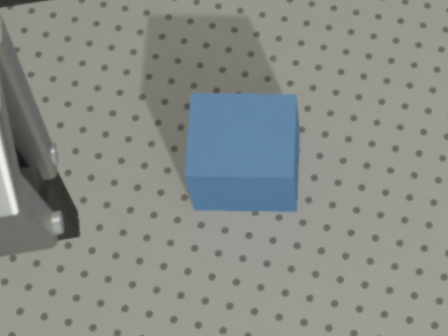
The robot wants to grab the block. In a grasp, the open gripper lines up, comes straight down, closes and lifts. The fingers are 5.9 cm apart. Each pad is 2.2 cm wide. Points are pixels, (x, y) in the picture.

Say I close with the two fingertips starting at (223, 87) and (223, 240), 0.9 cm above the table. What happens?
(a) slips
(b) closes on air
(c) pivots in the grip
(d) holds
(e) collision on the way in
d
